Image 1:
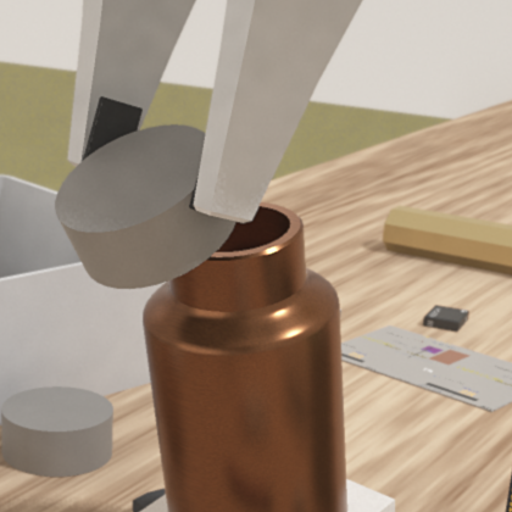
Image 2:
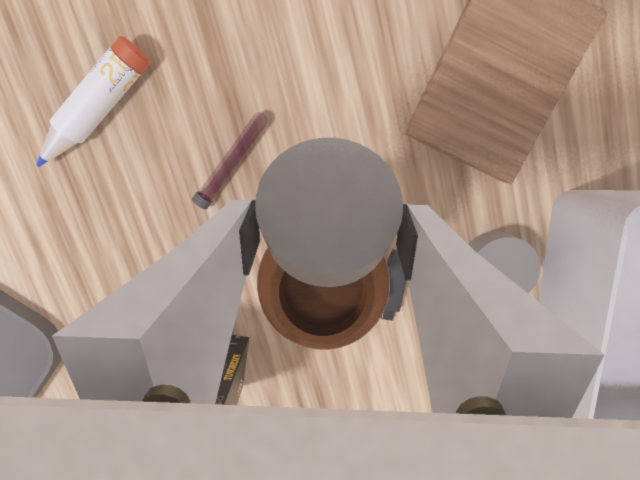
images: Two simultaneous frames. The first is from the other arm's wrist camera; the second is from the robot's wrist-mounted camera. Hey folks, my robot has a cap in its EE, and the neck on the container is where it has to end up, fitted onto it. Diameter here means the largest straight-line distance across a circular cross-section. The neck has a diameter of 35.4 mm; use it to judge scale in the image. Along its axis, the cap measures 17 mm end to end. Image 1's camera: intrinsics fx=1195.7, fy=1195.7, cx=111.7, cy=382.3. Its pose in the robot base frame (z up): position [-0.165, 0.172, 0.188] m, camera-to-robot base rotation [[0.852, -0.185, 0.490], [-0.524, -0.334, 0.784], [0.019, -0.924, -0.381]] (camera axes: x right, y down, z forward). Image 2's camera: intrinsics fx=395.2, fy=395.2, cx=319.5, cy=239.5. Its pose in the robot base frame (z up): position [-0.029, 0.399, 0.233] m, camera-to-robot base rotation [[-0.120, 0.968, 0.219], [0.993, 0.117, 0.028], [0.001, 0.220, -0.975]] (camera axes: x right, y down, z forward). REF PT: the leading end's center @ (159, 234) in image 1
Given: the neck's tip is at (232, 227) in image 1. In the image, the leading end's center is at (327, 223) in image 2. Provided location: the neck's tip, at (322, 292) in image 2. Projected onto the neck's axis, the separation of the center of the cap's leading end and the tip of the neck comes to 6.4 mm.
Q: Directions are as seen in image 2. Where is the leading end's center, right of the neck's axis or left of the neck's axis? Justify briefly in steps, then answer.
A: Leading end at (327, 223), neck at (322, 292)
Gap along the axis ≈ 6.4 mm
Pushed straight on, it lands at (327, 224)
Its miss has a component of 4.8 px right
Scale that way ≈ 3.04 px/mm
Offset = 4.8 / 3.04 = 1.6 mm
So: right
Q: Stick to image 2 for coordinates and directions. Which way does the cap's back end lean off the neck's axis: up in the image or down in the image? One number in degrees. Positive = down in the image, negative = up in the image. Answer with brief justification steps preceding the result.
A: Leading end at (327, 223)
10 mm back along its center line: (328, 212)
If it were straight, that would be at (327, 223)
The difference has a component of 11.0 px up in the image
At about 3.48 px/mm, that's 11.0 / 3.48 = 3.2 mm
Its back end leans asin(3.2 / 10) = 19° that way, so its leading end points down in the image
So: -19
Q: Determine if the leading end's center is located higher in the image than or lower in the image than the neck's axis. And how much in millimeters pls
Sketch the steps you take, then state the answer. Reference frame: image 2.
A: Leading end at (327, 223), neck at (322, 292)
Gap along the axis ≈ 6.4 mm
Pushed straight on, it lands at (327, 224)
Its miss has a component of 68.0 px up in the image
Scale that way ≈ 3.04 px/mm
Offset = 68.0 / 3.04 = 22.4 mm
So: 22.4 mm higher
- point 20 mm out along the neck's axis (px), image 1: (226, 152)
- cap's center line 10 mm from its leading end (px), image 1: (144, 201)
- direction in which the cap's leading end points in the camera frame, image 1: [0.38, 0.69, 0.62]
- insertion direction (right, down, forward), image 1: [0.13, 0.85, 0.50]
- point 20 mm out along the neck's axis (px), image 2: (322, 303)
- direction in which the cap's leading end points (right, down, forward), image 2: [0.00, 0.30, 0.95]
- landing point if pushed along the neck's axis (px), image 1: (162, 257)
